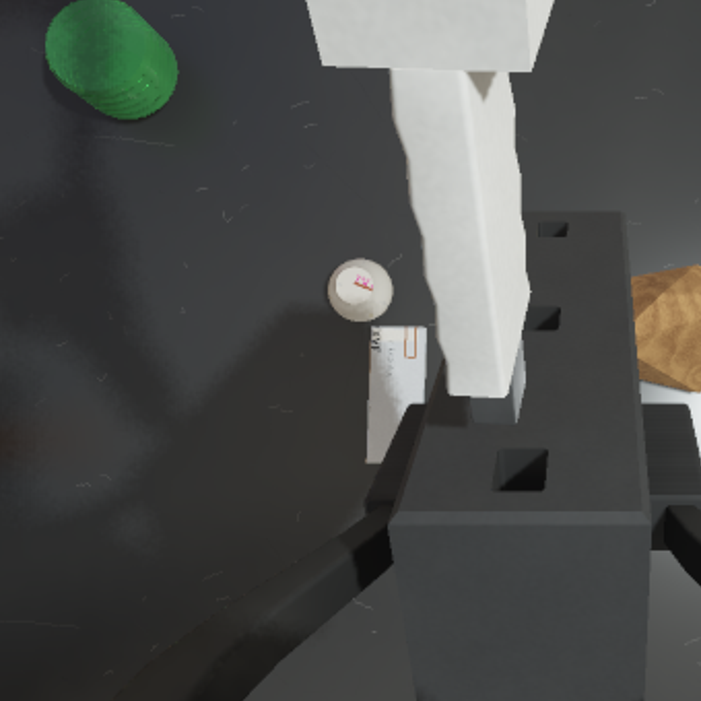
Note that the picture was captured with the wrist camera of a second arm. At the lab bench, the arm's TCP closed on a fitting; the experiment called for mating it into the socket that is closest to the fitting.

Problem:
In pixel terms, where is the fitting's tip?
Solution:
(499, 401)
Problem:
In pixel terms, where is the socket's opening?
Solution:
(520, 469)
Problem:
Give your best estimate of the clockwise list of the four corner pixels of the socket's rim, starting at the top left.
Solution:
(498, 448), (548, 448), (544, 492), (490, 492)
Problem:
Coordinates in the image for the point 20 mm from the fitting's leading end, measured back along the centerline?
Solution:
(479, 254)
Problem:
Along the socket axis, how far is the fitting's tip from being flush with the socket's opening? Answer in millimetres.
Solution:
7.1 mm
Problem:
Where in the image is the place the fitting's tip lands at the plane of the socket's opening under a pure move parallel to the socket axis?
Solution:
(503, 454)
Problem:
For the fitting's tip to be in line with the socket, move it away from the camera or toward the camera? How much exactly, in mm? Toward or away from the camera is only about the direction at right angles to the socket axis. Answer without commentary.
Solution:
3.0 mm toward
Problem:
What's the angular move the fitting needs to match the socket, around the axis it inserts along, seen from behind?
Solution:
5 degrees counterclockwise
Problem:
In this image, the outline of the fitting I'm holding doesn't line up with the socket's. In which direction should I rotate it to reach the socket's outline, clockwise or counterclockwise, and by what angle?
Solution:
Counterclockwise, 5°.
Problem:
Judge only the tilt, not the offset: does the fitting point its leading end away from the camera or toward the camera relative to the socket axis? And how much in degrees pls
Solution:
15 degrees away
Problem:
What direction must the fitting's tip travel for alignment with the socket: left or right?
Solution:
Right
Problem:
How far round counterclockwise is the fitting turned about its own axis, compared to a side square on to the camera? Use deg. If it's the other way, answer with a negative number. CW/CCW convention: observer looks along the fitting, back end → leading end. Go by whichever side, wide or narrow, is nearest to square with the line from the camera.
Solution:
-15
